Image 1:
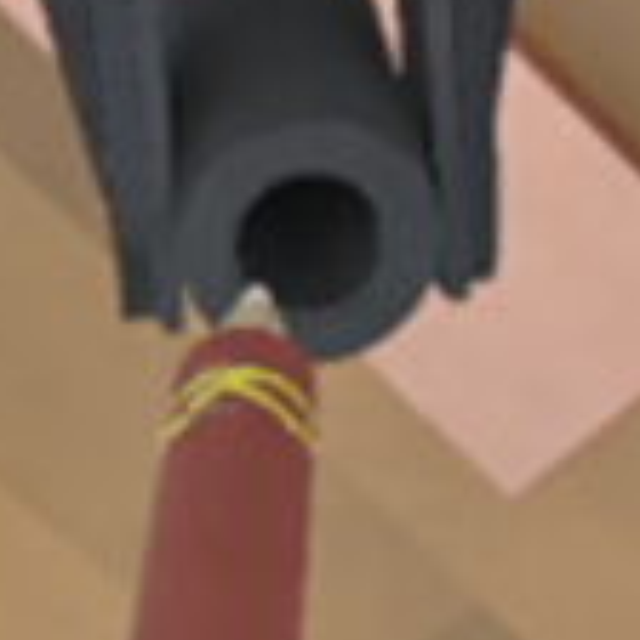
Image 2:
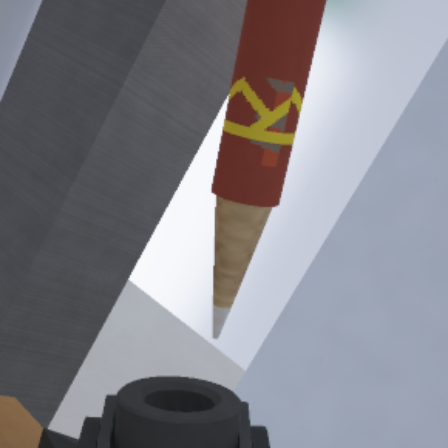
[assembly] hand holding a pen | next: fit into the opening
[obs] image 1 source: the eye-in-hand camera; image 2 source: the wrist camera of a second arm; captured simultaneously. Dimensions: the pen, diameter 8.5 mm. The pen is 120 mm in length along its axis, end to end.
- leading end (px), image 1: (257, 292)
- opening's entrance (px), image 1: (310, 248)
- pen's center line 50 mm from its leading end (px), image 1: (219, 610)
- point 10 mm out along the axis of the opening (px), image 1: (324, 312)
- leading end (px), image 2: (215, 337)
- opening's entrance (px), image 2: (179, 396)
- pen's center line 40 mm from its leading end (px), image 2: (285, 3)
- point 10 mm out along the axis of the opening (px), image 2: (185, 325)
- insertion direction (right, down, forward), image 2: [-0.08, 0.94, 0.32]
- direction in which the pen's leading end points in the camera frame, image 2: [-0.18, 0.89, 0.42]
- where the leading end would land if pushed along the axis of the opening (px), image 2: (209, 401)
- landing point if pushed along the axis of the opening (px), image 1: (247, 235)
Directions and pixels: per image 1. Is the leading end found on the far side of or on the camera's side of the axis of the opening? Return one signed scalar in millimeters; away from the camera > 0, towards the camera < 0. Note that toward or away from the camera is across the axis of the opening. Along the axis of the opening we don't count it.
-1.9
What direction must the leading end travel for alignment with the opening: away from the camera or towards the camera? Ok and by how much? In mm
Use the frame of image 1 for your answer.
away, 1.9 mm
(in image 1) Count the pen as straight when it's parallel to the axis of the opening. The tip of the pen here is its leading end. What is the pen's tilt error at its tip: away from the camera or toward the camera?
The tip is off by 6.8° away from the camera.
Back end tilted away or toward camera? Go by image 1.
toward
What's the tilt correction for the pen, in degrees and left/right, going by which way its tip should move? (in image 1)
5.1° left
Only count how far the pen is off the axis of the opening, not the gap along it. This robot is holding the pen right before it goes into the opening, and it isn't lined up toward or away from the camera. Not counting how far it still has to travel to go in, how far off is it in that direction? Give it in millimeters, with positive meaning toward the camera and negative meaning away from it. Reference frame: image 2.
+1.3 mm
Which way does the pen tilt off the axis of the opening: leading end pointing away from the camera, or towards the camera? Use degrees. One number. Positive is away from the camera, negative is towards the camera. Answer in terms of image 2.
6.0
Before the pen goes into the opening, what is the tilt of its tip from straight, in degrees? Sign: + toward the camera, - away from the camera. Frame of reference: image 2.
-6.0°
